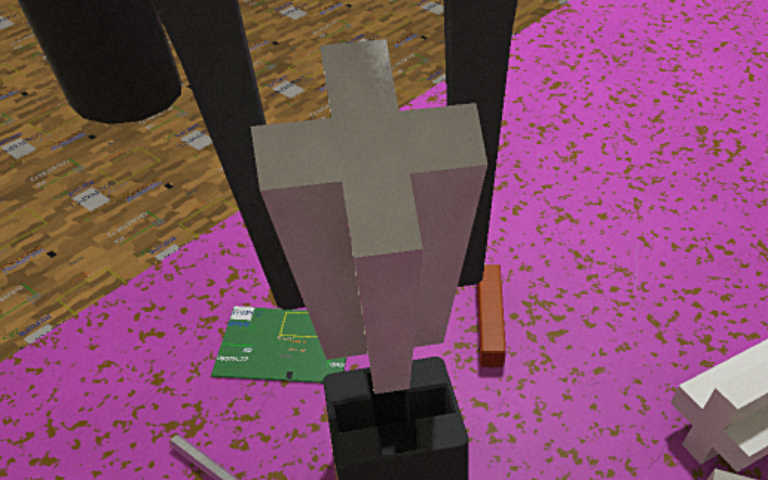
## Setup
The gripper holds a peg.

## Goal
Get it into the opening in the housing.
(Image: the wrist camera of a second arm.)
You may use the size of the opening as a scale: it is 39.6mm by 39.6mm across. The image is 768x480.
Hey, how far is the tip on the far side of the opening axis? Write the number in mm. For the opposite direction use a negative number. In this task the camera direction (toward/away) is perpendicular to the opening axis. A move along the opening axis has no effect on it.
8.2
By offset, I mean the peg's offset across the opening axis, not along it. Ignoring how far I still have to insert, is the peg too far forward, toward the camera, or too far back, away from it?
It's too far back.
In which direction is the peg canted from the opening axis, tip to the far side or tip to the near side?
Far side
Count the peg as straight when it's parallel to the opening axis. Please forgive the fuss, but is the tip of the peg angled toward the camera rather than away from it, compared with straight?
No
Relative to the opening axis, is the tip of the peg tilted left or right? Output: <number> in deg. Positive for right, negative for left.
-1
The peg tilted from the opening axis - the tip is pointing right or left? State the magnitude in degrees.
1° left
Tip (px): (382, 334)
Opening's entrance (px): (392, 407)
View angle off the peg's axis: 18°
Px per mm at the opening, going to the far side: 2.1
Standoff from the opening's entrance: 25.3 mm
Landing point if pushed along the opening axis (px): (389, 390)
